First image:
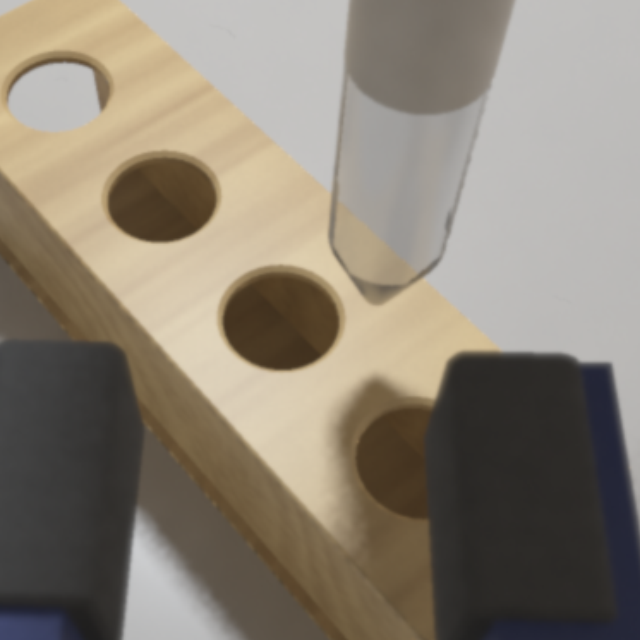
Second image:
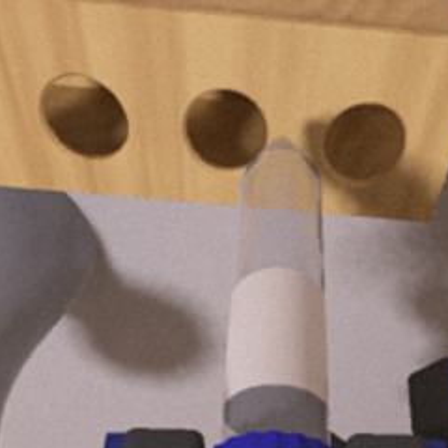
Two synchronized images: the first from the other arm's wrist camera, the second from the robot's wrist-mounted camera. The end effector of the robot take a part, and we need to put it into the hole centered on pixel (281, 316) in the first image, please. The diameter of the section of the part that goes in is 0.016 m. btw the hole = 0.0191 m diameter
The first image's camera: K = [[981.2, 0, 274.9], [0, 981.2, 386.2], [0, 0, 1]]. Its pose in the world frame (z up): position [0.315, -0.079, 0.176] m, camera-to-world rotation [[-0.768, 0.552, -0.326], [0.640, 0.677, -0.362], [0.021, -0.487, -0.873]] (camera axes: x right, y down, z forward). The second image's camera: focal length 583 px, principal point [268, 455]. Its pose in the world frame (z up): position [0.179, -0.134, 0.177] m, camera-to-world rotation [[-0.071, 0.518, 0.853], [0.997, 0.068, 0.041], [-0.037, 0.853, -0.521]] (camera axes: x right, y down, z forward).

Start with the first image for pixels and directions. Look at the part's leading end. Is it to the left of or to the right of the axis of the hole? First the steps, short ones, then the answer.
Tip at [376, 294], hole at [281, 316]
Gap along the axis ≈ 14.0 mm
Pushed straight in, it lands at [366, 344]
Its miss has a component of 88.2 px right
Scale that way ≈ 6.24 px/mm
Offset = 88.2 / 6.24 = 14.1 mm
So: Right
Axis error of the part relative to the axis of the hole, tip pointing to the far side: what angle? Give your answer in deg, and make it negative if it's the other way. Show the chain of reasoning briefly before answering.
Tip at [376, 294]
30 mm back along its center line: [401, 156]
If it were straight, that would be at [404, 152]
The difference has a component of 4.8 px to the near side
At about 6.28 px/mm, that's 4.8 / 6.28 = 0.8 mm
Its back end leans asin(0.8 / 30) = 2° that way, so its tip points to the far side
So: +2
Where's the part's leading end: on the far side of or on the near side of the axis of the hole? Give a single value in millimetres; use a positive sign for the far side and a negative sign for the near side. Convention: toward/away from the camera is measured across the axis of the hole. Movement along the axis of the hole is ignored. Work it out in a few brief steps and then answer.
The first image: tip at [376, 294], hole at [281, 316]
The second image: tip at [282, 144], hole at [226, 134]
Let g be the gap along the axis, d the offset away from the first image's camera, and s the offset to the right in the first image
s ≈ 14.1 mm
In the first image it looks 4.0 mm out along the axis: 0.55 g + 0.83 d - 0.07 s = 4.0
In the second image it looks -0.4 mm out along the axis: 0.51 g - 0.56 d - 0.66 s = -0.4
Solving: g = 13.9 mm, d = -3.2 mm
So: -3.2
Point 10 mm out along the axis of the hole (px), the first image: [282, 280]
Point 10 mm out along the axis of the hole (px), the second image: [223, 160]
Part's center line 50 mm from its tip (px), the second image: [277, 324]
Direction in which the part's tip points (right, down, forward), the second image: [0.03, -0.87, 0.50]
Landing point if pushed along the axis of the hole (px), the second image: [284, 108]
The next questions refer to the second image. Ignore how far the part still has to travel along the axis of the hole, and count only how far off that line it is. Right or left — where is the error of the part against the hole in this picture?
Right
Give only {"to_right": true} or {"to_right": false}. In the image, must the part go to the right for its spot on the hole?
{"to_right": false}
